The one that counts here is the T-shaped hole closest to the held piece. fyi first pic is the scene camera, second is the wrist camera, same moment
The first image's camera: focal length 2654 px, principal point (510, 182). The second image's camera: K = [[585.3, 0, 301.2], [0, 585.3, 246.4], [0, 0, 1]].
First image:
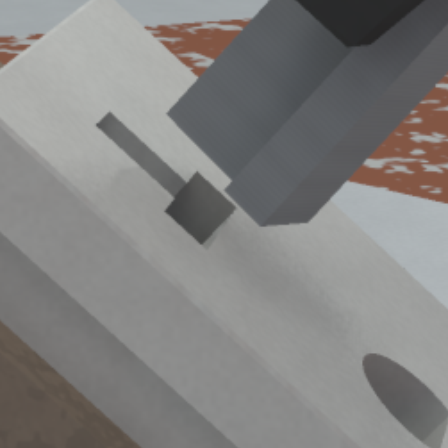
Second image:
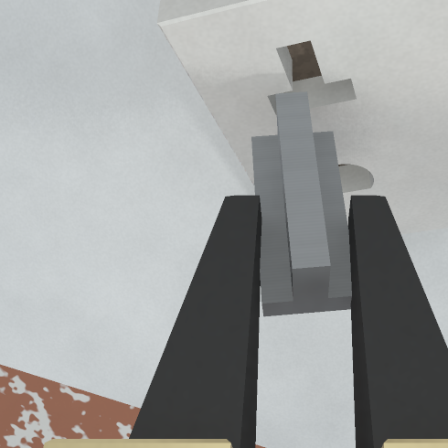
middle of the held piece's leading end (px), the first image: (229, 169)
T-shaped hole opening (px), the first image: (162, 173)
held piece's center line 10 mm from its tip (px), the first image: (308, 84)
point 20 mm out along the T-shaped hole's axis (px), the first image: (316, 10)
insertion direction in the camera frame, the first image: [-0.68, 0.69, 0.23]
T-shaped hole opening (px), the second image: (305, 77)
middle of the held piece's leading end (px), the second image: (292, 123)
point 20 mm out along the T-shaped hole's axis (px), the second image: (308, 180)
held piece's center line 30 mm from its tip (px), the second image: (310, 288)
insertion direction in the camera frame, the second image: [-0.02, -0.87, 0.49]
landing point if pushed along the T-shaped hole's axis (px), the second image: (291, 98)
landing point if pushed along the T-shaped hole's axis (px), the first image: (187, 213)
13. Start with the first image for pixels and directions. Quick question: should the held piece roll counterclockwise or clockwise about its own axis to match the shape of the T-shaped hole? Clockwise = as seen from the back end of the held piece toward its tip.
counterclockwise
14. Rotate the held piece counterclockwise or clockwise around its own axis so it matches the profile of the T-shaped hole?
counterclockwise
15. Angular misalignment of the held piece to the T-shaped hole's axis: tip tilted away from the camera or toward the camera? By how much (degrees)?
toward, 4°
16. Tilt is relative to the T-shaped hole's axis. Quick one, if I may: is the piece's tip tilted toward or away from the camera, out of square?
Toward
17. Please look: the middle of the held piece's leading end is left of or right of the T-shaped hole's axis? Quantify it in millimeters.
right, 4 mm
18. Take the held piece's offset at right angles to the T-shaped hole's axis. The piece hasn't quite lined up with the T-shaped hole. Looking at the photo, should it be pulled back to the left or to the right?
It should be pulled back to the left.
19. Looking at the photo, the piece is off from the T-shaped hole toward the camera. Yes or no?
Yes
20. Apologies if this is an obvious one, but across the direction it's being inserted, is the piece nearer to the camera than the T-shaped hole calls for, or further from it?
nearer
